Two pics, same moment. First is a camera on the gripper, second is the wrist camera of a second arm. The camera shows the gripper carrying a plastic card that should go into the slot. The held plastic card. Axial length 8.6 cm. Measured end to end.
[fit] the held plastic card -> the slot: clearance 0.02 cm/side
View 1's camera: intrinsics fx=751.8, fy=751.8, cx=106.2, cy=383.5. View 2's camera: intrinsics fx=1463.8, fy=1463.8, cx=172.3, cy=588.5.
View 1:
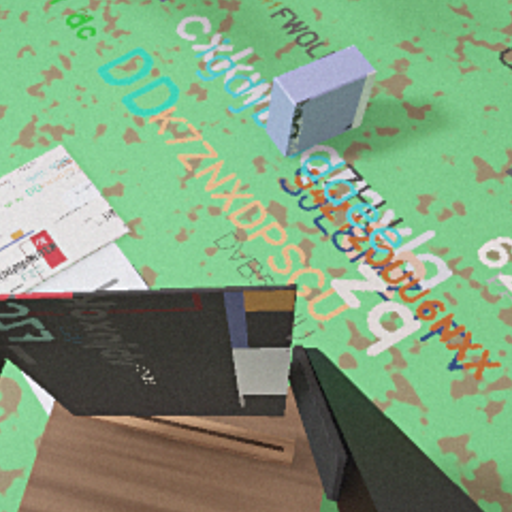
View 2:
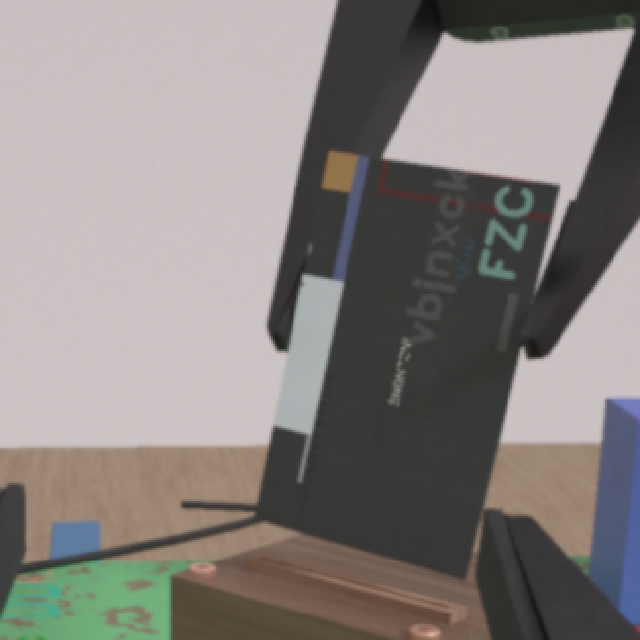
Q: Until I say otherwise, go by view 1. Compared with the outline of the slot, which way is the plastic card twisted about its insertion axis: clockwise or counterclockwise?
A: It's twisted counterclockwise.
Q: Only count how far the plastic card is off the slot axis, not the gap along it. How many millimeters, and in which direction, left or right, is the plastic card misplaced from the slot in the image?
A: 1.3 mm, left
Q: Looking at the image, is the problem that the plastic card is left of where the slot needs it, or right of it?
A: It's left of it.
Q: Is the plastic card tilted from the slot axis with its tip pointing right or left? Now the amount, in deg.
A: Right, 7°
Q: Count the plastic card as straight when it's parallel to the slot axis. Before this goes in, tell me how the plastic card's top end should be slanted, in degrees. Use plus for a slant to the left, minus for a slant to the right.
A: -7°
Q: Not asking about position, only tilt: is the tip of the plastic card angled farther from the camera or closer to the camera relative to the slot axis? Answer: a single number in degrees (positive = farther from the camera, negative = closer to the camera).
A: 9
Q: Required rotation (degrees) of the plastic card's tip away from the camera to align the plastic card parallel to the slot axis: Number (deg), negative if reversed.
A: -9
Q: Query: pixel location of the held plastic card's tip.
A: (176, 414)
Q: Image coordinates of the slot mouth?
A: (181, 425)
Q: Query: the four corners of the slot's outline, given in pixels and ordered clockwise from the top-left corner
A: (87, 401), (280, 446), (279, 451), (86, 406)
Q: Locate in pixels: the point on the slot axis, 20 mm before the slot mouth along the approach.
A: (181, 396)
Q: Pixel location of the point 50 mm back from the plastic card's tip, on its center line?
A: (146, 360)
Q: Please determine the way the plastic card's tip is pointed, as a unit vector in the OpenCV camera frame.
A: [0.20, 0.25, 0.95]
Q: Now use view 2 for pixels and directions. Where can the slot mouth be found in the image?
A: (349, 581)
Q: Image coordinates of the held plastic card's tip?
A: (356, 548)
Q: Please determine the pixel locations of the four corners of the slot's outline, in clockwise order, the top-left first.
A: (261, 558), (264, 557), (446, 605), (443, 607)
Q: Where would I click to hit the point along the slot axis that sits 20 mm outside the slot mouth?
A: (352, 497)
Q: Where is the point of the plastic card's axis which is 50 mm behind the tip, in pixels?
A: (403, 332)
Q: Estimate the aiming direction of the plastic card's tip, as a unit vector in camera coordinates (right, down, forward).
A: [-0.18, 0.96, 0.23]
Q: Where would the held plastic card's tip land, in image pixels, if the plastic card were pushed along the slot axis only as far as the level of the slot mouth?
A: (354, 582)
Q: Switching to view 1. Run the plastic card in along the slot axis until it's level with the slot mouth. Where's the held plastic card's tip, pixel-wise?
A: (176, 425)
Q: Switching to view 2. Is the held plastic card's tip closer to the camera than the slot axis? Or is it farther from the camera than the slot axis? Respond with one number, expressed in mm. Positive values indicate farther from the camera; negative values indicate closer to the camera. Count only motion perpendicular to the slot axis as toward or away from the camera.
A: -0.5
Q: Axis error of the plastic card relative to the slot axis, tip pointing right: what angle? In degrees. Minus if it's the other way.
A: -10
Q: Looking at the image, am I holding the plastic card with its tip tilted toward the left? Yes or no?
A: Yes
